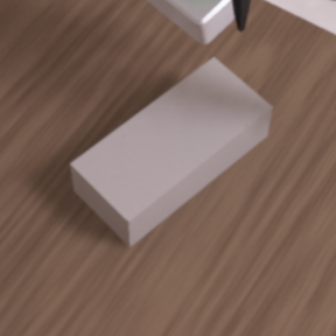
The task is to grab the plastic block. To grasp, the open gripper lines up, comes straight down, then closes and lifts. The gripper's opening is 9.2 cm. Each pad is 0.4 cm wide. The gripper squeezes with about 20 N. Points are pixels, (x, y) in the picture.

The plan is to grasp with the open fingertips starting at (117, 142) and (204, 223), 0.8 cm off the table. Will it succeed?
Yes.
